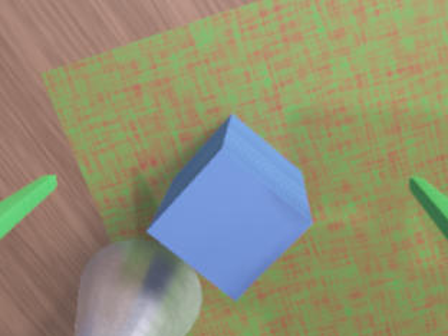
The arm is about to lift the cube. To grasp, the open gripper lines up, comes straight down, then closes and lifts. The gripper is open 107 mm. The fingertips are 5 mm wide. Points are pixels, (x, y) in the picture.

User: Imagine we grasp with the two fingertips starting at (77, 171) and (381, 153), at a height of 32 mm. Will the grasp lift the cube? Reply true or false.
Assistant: false
